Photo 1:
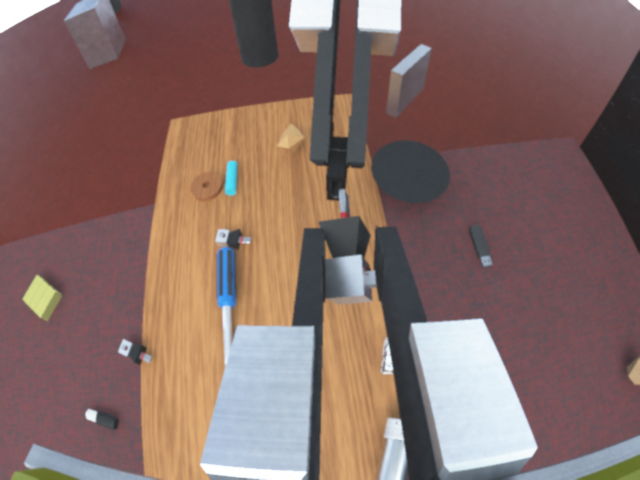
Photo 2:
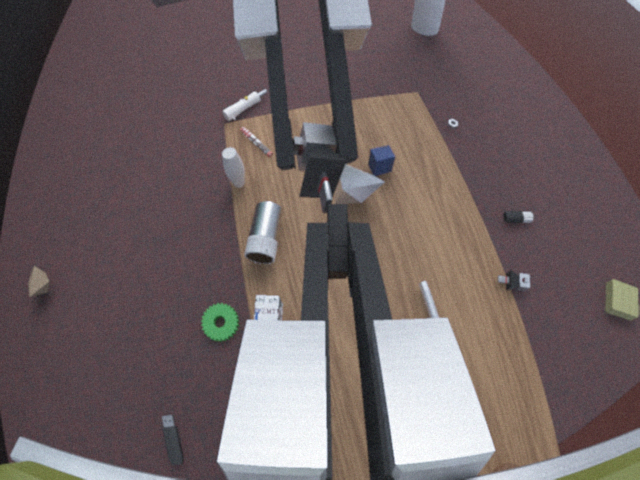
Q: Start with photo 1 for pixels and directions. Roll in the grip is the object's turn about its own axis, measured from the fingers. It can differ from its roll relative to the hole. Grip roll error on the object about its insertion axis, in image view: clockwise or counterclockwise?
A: counterclockwise
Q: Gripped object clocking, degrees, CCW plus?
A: +16°
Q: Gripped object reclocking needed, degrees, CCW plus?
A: -16°
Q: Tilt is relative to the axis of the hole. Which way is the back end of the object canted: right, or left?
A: It's canted right.
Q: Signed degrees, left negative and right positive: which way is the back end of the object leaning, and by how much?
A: +9°
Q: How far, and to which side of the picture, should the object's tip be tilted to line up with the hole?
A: 9° to the right
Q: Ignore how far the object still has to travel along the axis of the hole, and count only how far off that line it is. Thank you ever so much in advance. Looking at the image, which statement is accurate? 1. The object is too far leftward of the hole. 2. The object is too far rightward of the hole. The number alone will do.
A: 2
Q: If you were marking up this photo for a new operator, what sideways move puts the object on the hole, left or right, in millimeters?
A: Left, 3.4 mm
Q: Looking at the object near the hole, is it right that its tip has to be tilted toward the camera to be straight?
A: No
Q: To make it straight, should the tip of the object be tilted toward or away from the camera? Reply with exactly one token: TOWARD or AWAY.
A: AWAY
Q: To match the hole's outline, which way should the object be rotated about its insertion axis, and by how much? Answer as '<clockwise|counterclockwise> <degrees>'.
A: clockwise 15
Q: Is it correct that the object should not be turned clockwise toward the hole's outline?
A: No
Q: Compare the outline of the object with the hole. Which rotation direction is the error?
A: Counterclockwise
